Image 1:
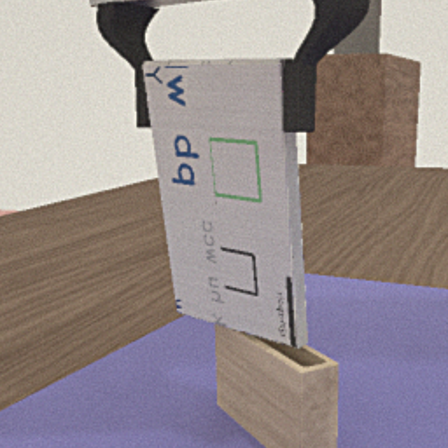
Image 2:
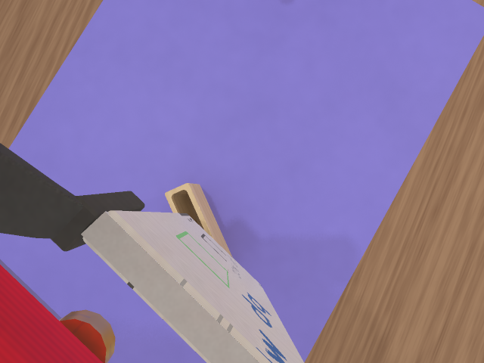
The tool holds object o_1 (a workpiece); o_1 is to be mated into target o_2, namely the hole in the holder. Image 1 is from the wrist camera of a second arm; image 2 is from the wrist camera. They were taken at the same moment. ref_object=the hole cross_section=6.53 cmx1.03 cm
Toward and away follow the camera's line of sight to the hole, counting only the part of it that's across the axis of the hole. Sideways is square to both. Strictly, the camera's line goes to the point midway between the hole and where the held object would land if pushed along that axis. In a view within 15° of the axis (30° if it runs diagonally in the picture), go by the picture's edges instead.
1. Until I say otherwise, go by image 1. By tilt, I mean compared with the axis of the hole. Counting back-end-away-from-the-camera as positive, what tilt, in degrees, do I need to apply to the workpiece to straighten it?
6 degrees

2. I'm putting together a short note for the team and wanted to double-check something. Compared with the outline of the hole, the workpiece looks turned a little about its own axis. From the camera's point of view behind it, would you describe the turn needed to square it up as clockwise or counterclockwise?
Clockwise

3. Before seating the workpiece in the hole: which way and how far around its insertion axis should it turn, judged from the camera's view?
clockwise 22°

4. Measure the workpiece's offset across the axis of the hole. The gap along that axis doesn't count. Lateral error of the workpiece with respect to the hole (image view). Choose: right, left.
Left

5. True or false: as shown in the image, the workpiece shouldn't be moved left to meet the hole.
True

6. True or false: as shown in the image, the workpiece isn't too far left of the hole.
False

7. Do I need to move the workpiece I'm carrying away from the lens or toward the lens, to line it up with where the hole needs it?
I need to move it toward the lens.

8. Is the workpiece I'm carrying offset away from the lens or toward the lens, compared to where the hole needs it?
It's offset away from the lens.

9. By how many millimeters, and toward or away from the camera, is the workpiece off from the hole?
6.4 mm away from the camera.

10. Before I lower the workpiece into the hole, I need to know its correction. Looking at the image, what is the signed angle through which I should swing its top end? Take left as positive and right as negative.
-4°

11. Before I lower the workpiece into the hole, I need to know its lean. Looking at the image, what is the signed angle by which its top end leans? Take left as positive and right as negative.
4°
